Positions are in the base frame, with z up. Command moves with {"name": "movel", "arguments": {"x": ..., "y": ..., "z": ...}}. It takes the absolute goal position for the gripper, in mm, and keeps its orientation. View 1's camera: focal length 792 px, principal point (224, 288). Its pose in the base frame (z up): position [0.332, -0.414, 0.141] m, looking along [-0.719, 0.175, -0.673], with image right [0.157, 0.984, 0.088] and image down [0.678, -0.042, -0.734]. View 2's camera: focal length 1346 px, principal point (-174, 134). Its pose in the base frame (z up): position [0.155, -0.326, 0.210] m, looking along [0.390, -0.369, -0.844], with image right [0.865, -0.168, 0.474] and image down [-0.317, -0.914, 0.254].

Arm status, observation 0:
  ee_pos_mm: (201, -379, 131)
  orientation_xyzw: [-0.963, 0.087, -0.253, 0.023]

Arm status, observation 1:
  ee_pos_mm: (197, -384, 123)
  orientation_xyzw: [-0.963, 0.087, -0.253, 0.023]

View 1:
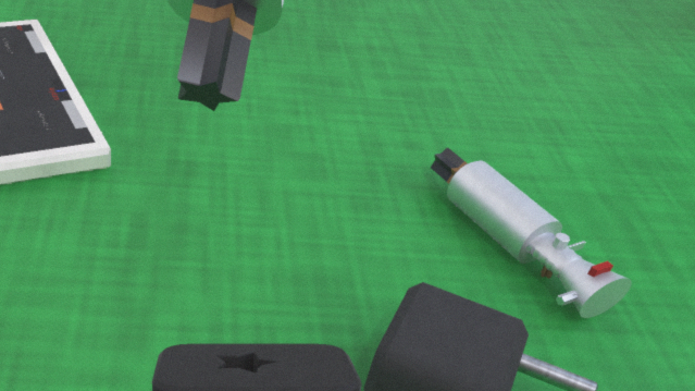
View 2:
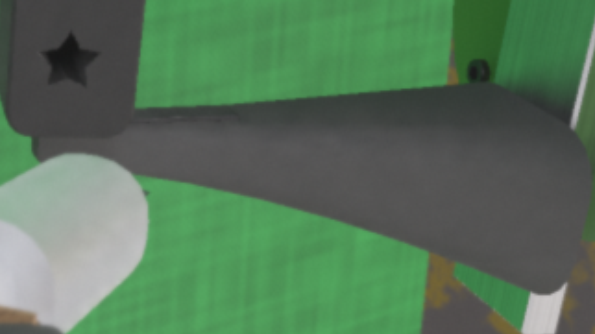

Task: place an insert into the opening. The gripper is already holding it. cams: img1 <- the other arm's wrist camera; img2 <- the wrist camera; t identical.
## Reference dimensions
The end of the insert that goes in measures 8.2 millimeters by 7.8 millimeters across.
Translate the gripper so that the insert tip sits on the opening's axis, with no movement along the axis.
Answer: {"name": "movel", "arguments": {"x": 197, "y": -379, "z": 123}}

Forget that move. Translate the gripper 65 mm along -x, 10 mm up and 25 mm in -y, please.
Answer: {"name": "movel", "arguments": {"x": 132, "y": -409, "z": 133}}
